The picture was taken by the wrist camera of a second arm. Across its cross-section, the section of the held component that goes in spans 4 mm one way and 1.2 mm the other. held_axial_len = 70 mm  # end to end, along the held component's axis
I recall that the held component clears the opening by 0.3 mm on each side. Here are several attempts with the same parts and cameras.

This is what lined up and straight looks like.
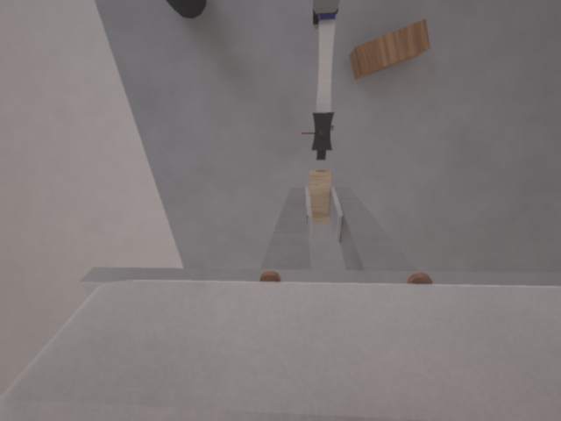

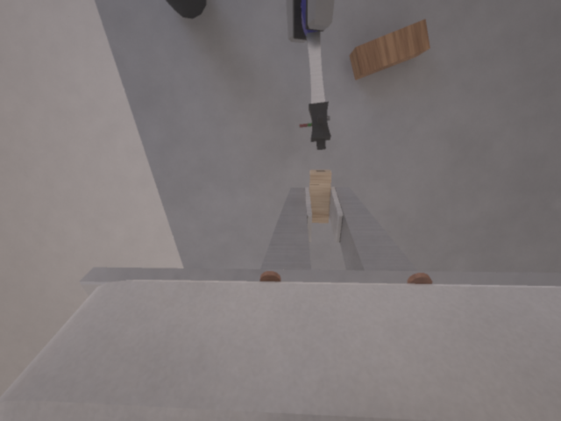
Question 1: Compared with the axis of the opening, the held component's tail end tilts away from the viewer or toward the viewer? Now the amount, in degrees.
20° away
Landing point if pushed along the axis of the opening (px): (320, 170)
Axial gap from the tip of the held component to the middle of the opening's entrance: 9.2 mm
